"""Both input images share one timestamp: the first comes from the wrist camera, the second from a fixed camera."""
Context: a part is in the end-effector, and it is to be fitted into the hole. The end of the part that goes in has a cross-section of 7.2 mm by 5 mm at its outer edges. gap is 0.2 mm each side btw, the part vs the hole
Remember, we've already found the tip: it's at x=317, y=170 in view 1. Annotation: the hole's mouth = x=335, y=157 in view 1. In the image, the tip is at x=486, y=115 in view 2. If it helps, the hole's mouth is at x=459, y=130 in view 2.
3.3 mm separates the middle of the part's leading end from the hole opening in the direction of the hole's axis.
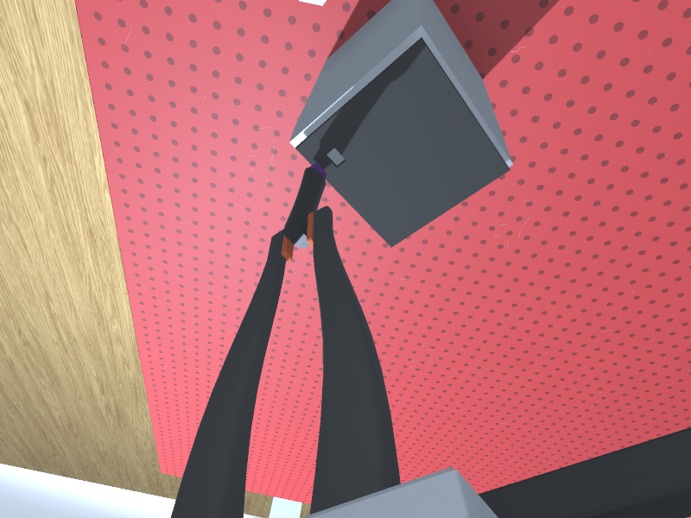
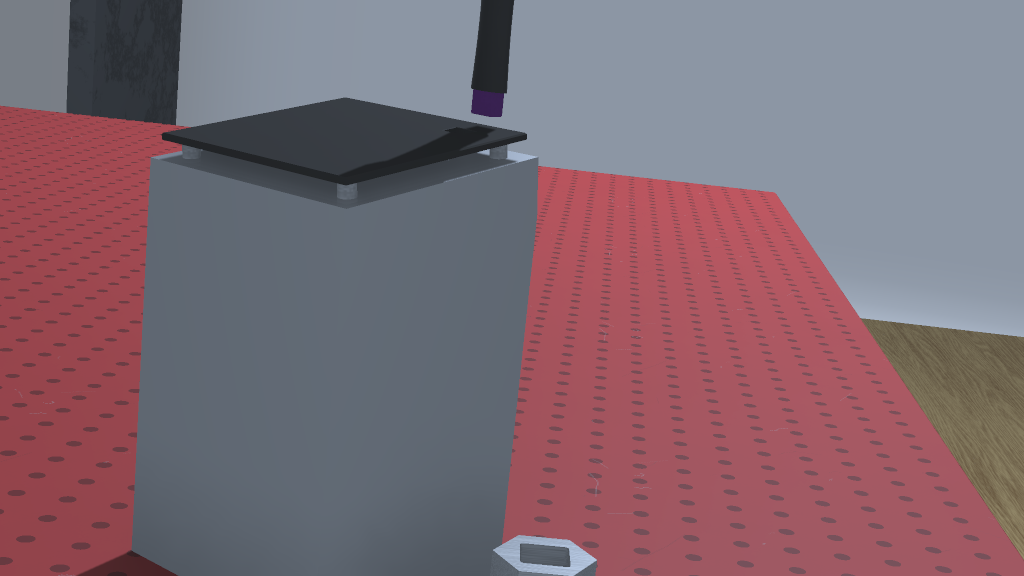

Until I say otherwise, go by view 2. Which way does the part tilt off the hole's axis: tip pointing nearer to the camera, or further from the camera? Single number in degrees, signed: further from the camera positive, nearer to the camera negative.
-6

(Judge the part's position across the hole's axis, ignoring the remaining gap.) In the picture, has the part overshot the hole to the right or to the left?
It has overshot to the right.

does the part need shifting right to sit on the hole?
no

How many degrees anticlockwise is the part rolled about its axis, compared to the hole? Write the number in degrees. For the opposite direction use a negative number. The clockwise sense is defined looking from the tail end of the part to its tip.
-1

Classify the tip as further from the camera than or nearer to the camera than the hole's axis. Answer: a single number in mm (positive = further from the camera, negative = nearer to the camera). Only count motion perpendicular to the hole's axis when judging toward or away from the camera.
5.6

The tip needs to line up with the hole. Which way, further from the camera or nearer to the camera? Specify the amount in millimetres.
5.6 mm nearer

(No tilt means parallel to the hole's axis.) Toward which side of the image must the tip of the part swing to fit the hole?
Right

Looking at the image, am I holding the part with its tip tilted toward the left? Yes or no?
Yes
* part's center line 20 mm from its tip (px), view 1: x=310, y=194
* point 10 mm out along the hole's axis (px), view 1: x=335, y=167
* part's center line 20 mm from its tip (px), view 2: x=493, y=43
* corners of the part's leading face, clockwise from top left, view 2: x=470, y=113, x=482, y=113, x=501, y=116, x=490, y=117
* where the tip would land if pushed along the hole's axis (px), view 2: x=486, y=126
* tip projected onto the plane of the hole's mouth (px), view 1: x=318, y=167

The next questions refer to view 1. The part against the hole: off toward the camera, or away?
away

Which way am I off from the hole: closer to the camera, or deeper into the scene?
Deeper into the scene.
